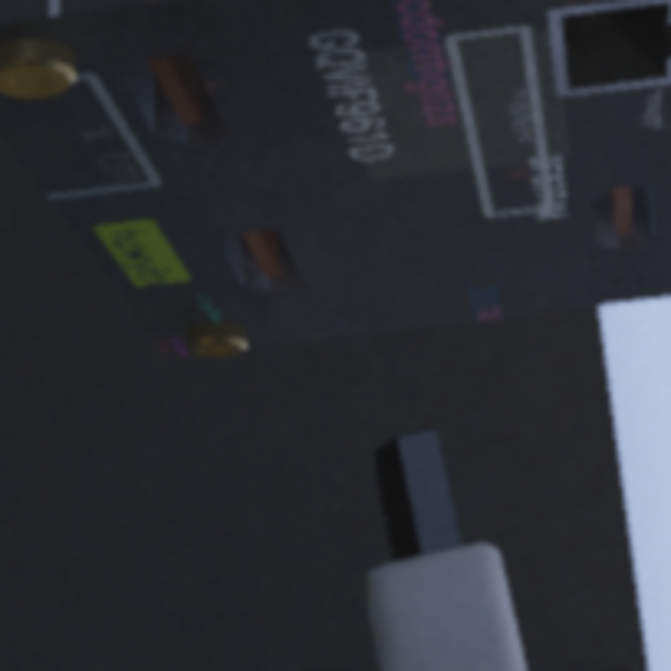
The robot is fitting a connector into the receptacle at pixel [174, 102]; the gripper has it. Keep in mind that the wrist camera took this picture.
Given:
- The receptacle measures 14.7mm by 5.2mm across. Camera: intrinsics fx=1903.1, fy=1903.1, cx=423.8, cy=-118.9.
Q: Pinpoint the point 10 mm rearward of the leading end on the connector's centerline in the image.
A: (434, 602)
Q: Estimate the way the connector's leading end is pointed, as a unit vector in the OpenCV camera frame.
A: [-0.21, -0.81, 0.55]
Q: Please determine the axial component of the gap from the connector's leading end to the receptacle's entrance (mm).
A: 21
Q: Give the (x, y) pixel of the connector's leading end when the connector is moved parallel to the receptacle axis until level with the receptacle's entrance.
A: (383, 193)
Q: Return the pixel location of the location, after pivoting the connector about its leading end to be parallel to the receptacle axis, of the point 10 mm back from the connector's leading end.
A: (417, 606)
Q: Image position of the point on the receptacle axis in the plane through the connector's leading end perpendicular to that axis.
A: (181, 403)
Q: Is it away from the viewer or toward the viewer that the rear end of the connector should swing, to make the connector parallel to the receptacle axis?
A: Away
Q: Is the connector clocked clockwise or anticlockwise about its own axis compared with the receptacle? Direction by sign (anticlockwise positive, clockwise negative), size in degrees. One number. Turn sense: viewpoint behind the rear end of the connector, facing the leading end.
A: -6
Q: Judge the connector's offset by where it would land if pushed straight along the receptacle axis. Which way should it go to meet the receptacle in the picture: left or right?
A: Left
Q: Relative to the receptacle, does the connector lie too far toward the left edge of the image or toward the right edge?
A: It lies too far toward the right edge.
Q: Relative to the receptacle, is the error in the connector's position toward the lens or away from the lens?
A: Away from the lens
